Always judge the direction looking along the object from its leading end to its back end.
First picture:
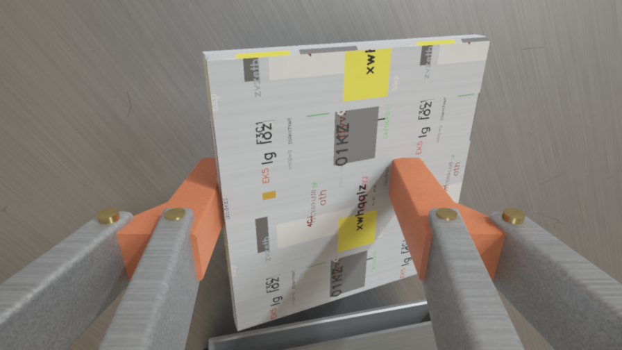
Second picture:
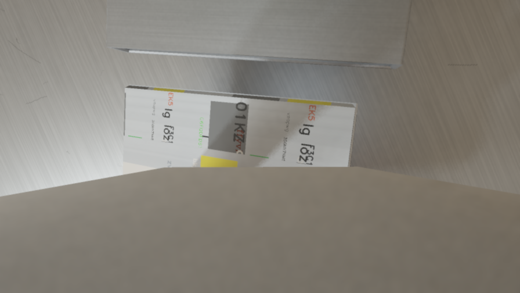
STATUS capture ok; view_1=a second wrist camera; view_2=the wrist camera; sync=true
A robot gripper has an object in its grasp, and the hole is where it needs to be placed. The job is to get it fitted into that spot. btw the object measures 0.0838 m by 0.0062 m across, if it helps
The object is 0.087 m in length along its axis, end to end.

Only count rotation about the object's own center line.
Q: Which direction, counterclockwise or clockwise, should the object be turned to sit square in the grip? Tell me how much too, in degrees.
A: counterclockwise, 23.0°
